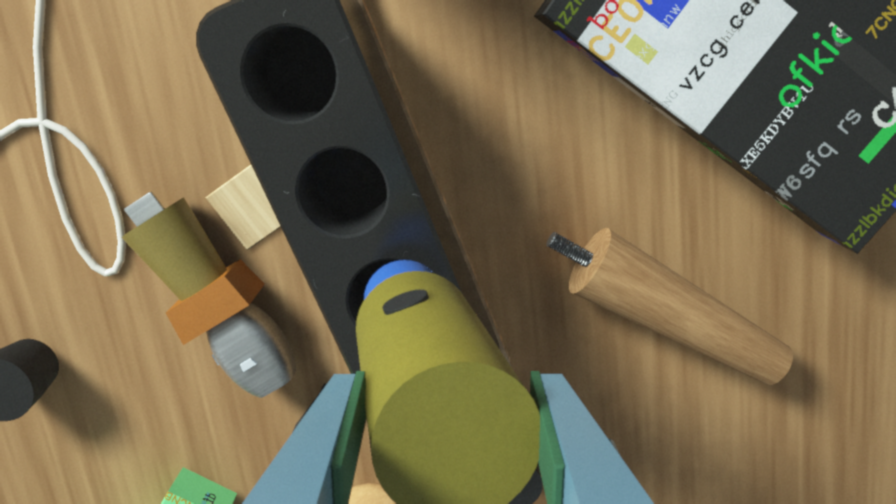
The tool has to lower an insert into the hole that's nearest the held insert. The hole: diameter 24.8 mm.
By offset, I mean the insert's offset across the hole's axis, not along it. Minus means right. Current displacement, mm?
-3 mm
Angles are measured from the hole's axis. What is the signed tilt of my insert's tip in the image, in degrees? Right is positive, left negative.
-8°
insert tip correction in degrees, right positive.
8
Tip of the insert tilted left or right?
Left
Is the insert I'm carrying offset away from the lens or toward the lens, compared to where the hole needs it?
It's offset toward the lens.
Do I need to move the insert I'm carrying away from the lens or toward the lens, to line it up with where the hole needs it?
I need to move it away from the lens.
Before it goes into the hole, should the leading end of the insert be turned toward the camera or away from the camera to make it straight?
toward
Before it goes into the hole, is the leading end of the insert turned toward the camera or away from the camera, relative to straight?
away
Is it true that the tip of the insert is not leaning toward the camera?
Yes
